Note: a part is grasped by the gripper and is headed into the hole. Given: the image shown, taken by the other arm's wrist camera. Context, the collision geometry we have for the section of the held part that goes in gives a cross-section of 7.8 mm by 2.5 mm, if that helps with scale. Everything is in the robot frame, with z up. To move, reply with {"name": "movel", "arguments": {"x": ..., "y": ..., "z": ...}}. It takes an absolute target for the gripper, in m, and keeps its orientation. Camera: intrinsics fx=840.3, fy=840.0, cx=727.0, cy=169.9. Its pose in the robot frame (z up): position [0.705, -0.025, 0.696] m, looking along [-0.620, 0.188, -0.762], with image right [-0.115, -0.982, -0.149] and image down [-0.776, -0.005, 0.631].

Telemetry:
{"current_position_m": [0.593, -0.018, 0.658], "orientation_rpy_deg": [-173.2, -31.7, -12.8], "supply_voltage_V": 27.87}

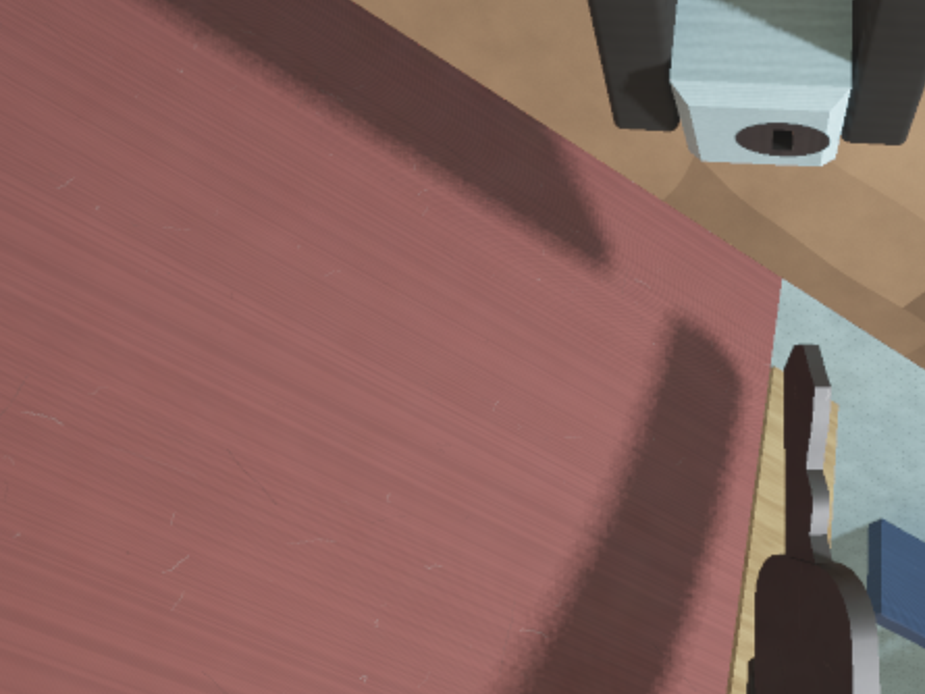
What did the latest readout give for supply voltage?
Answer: 27.87 V
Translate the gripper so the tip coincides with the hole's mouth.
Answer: {"name": "movel", "arguments": {"x": 0.609, "y": -0.014, "z": 0.634}}
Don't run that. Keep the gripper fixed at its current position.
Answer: {"name": "movel", "arguments": {"x": 0.593, "y": -0.018, "z": 0.658}}
